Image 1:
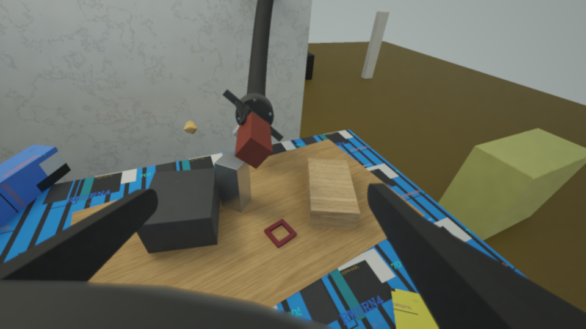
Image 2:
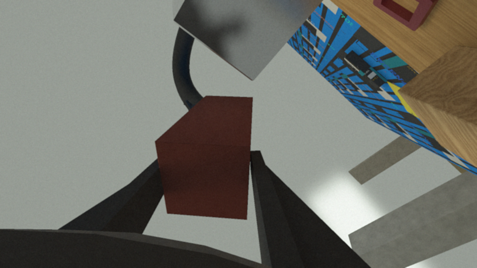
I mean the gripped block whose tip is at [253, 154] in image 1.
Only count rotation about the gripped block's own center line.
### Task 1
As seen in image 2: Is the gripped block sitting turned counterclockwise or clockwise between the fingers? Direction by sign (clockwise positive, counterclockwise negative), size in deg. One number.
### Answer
3
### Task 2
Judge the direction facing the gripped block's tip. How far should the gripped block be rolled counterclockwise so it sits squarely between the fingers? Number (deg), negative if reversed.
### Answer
-3
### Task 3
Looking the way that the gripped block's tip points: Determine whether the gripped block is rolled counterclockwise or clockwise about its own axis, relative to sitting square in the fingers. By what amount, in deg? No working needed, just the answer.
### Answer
clockwise, 3 degrees
